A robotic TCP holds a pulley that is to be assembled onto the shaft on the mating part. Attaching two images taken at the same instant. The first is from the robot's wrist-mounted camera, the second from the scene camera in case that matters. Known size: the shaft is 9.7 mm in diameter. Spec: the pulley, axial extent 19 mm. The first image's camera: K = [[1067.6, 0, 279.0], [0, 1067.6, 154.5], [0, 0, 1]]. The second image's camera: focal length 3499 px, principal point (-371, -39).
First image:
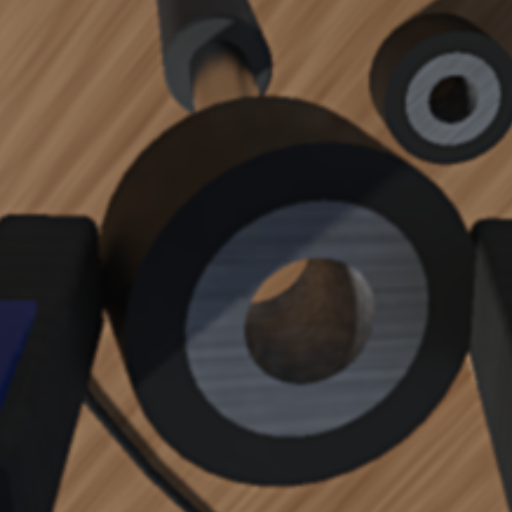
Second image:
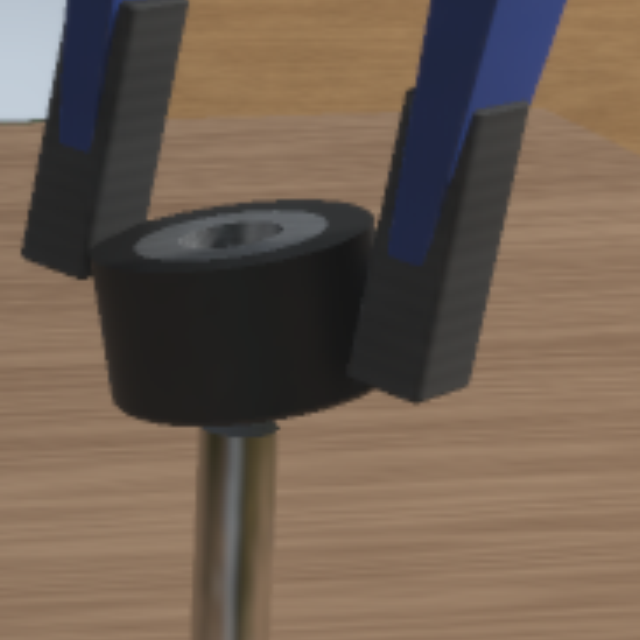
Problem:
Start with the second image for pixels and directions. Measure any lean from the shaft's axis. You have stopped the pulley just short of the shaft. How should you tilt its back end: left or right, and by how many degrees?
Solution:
Right, 10°
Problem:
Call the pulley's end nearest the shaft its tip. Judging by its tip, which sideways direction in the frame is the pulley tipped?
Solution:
Right
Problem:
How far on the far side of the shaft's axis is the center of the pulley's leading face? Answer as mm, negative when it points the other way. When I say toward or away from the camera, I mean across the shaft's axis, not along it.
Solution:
+1.0
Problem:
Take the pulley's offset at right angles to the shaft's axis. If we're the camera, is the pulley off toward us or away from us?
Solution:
away from us
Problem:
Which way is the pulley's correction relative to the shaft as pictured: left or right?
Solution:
Left
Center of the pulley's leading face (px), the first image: (255, 248)
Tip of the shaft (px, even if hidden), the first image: (257, 215)
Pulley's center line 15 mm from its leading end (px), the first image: (297, 304)
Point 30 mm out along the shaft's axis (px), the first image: (296, 361)
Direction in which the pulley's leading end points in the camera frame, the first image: [-0.29, -0.28, 0.92]
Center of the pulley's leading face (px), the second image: (253, 386)
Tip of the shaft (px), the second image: (238, 425)
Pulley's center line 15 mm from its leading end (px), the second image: (235, 266)
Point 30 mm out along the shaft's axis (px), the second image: (248, 184)
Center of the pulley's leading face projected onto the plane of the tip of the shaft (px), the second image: (251, 423)
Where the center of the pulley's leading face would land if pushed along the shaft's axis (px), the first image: (250, 229)
